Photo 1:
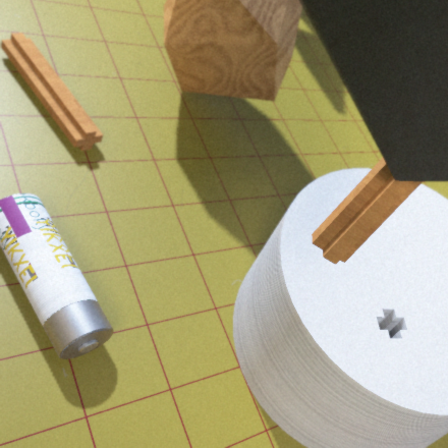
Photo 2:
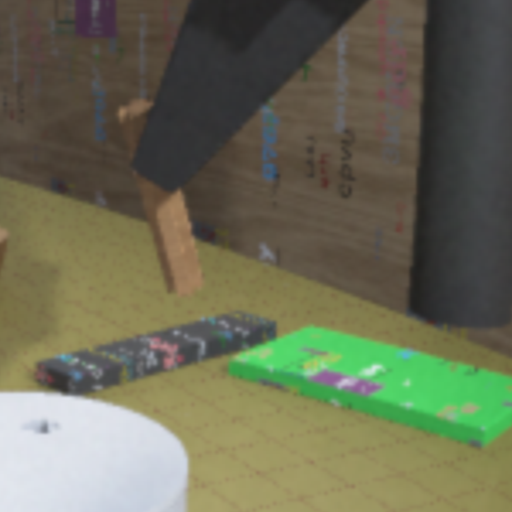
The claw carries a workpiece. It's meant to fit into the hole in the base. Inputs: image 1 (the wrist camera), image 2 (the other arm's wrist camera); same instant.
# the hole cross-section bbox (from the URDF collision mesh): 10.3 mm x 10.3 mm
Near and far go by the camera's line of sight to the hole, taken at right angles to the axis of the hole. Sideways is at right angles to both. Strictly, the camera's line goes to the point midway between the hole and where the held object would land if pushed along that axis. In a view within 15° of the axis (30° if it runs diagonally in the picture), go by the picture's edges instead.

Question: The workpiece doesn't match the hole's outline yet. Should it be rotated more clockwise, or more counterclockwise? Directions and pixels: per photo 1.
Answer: It should be rotated more counterclockwise.

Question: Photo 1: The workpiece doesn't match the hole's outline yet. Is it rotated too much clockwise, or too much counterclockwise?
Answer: It's rotated too much clockwise.

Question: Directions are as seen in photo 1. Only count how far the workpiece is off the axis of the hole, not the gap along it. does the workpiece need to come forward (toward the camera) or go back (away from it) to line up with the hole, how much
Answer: back, 29 mm

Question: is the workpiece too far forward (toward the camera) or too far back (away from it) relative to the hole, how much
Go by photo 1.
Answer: too far forward, 29 mm

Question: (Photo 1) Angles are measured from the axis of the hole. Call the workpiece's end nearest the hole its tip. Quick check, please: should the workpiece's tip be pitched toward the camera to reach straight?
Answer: No

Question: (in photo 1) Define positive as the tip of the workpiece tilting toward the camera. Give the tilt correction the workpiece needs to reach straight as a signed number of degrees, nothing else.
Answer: -21

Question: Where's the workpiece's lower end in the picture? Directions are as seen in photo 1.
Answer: (327, 249)

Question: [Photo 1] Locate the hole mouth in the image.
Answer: (392, 323)

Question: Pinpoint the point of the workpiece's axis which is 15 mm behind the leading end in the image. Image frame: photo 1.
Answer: (369, 204)

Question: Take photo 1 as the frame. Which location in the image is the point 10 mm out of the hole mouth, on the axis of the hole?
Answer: (408, 307)

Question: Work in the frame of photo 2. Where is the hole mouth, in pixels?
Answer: (40, 426)

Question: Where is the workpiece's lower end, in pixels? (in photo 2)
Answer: (185, 287)

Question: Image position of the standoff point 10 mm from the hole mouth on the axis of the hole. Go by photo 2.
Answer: (39, 390)

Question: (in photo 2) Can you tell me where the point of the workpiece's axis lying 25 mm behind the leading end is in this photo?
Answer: (163, 203)

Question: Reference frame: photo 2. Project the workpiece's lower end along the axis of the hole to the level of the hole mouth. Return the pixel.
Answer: (181, 416)

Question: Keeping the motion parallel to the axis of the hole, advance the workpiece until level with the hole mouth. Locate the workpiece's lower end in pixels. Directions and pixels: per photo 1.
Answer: (270, 324)

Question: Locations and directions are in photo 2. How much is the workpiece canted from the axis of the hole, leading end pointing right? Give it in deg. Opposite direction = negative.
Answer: 14

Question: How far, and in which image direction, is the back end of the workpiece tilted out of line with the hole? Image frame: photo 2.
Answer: 14° to the left
